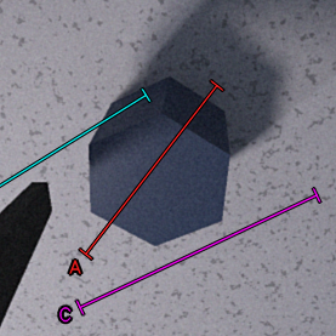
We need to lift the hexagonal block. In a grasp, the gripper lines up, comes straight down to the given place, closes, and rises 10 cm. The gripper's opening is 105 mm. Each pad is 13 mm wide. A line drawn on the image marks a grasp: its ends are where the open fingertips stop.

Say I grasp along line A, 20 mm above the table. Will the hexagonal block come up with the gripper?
Yes.
